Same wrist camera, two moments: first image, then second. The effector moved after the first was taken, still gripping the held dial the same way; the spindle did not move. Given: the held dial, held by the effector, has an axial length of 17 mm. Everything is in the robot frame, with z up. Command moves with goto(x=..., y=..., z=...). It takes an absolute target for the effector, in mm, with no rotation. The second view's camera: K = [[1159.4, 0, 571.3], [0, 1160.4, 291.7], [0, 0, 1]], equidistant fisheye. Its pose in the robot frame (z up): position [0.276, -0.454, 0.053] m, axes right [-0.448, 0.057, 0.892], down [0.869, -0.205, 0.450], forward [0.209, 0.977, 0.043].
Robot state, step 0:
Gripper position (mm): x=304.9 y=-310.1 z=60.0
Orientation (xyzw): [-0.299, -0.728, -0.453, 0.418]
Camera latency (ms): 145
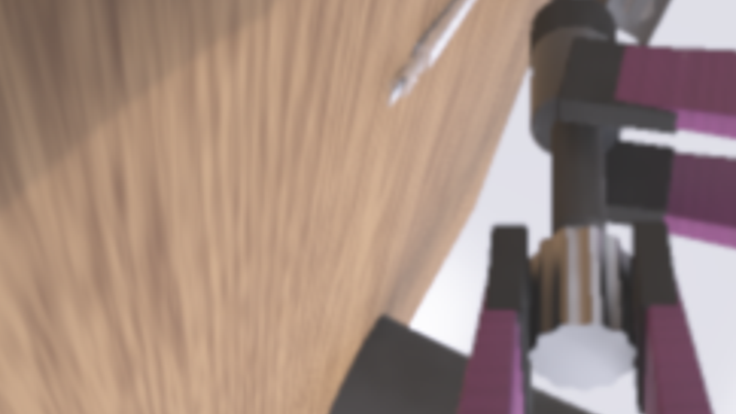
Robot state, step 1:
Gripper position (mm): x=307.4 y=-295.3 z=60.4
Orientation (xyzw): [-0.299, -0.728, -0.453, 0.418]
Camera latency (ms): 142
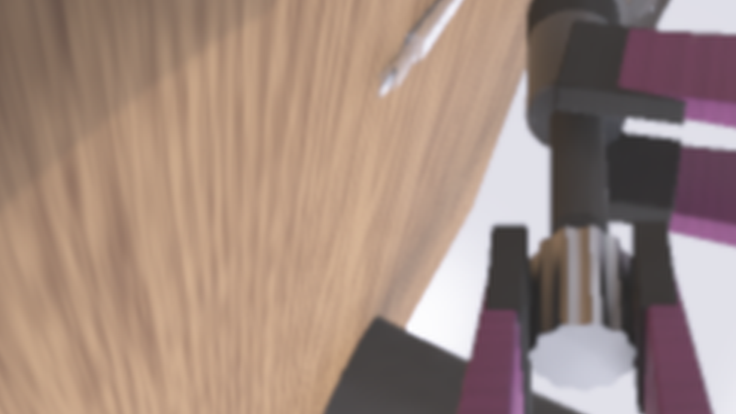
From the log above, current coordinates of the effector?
x=307.4 y=-295.3 z=60.4
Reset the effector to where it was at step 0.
goto(x=304.9, y=-310.1, z=60.0)
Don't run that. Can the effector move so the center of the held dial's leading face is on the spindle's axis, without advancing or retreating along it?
goto(x=307.4, y=-295.3, z=60.3)
